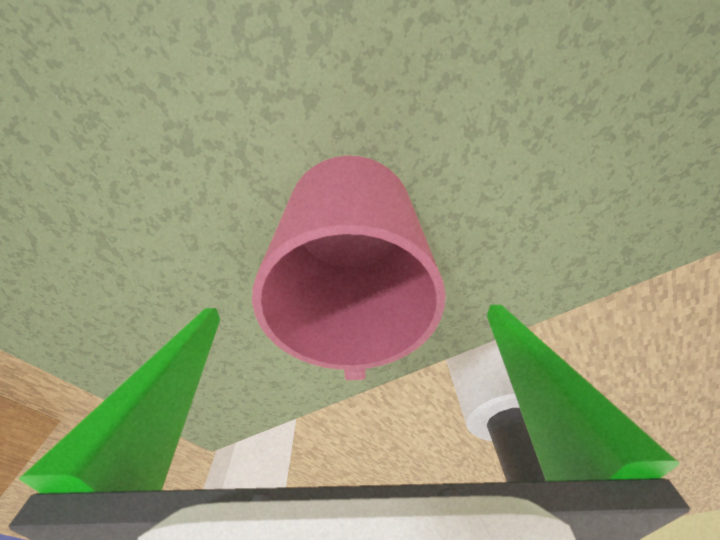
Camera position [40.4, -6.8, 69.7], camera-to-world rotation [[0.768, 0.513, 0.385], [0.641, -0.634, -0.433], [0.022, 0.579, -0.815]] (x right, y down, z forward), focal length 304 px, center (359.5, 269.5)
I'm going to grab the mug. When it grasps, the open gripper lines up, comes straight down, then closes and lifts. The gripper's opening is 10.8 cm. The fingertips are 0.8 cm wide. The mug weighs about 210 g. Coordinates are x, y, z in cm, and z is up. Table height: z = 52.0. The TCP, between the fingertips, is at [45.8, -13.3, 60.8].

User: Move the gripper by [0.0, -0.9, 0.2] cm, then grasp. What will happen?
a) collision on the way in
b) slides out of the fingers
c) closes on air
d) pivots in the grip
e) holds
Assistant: c

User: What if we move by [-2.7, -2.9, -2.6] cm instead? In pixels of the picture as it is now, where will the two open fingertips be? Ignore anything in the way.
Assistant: [156, 283] and [384, 281]

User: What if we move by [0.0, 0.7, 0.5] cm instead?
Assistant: [222, 311] and [509, 308]

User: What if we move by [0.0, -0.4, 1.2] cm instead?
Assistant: [202, 341] and [492, 337]

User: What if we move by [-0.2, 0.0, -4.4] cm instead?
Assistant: [245, 252] and [455, 250]
